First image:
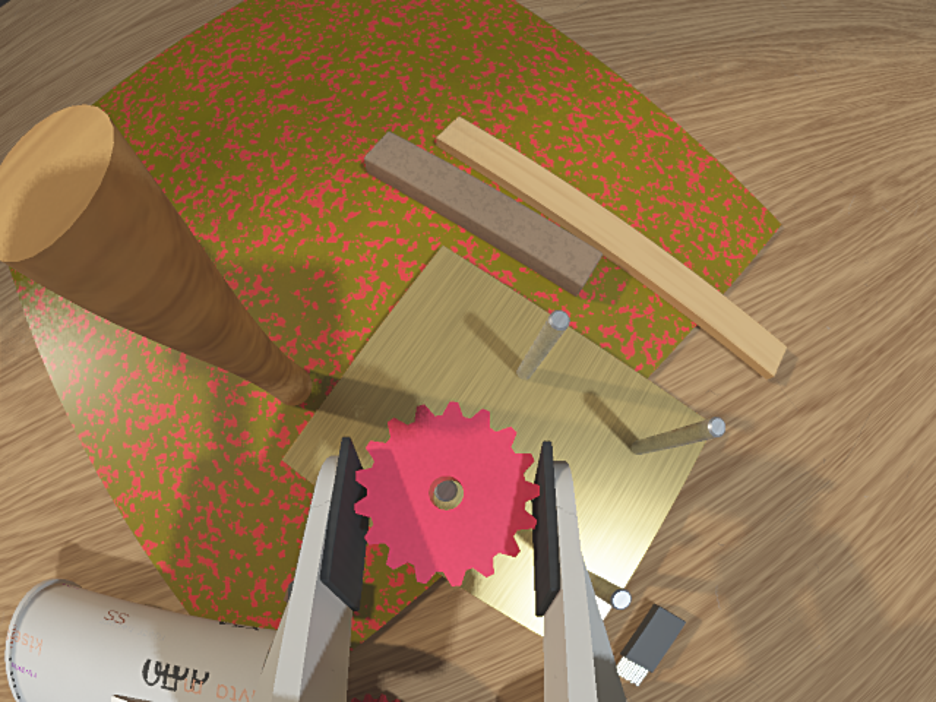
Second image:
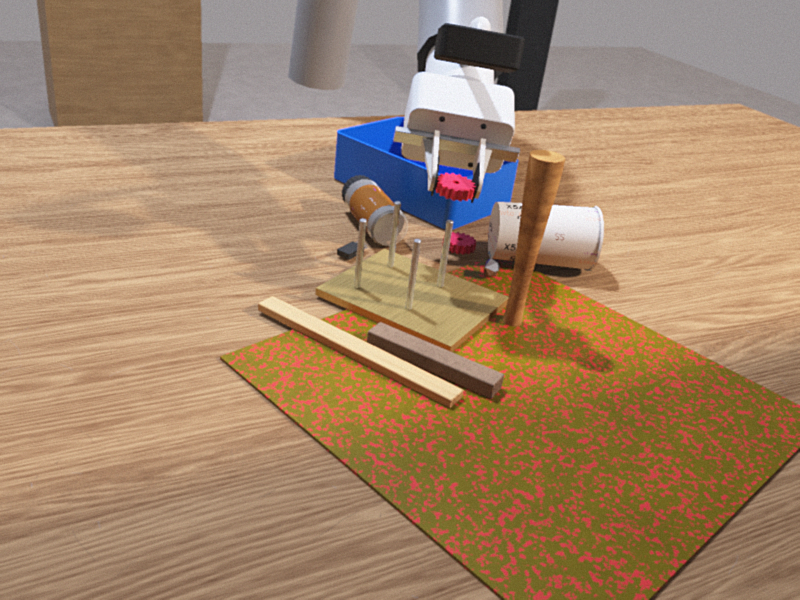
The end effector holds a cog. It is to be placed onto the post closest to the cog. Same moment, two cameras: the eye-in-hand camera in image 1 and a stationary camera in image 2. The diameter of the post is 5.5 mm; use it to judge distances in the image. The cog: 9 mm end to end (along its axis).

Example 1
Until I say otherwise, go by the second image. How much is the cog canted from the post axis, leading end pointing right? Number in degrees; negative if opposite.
-4

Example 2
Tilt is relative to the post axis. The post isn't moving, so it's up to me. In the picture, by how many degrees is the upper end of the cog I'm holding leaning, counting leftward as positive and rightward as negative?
-4°

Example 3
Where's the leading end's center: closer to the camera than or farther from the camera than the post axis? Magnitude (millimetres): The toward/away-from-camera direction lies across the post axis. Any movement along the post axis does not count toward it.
Farther, 0.9 mm

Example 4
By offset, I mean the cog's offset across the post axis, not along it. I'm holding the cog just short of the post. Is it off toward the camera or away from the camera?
It's off away from the camera.
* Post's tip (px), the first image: (445, 490)
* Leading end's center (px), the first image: (449, 495)
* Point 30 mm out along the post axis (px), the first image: (446, 490)
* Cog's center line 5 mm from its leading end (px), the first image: (447, 494)
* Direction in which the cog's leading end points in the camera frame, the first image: [0.00, 0.35, 0.94]
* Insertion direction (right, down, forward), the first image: [-0.07, 0.28, 0.96]
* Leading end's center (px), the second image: (453, 191)
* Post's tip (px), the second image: (450, 220)
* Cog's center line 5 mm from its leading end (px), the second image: (455, 186)
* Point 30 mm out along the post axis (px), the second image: (455, 186)
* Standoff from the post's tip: 24.6 mm
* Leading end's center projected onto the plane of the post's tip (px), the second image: (449, 220)
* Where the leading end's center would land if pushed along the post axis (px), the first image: (448, 494)
